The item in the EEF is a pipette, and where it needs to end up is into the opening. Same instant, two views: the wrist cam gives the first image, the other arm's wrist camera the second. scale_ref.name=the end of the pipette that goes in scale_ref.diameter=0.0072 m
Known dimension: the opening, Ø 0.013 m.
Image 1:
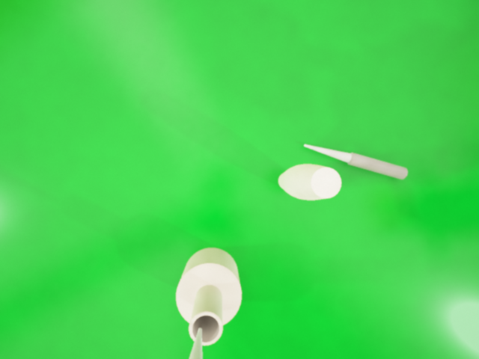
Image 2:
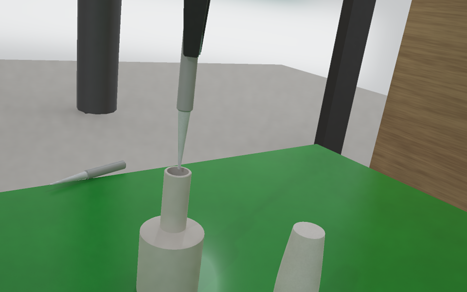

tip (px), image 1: (200, 329)
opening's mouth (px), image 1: (205, 328)
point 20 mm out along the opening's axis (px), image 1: (203, 352)
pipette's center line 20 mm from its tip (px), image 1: (196, 353)
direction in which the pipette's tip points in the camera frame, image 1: [-0.07, 0.02, 1.00]
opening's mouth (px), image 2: (178, 171)
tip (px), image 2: (179, 168)
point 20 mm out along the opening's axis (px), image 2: (180, 139)
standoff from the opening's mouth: 0.5 mm
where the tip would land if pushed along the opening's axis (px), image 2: (178, 169)
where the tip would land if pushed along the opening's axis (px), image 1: (200, 328)
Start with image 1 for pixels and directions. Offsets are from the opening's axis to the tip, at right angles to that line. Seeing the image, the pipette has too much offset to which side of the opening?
The left
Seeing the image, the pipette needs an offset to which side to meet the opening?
The right
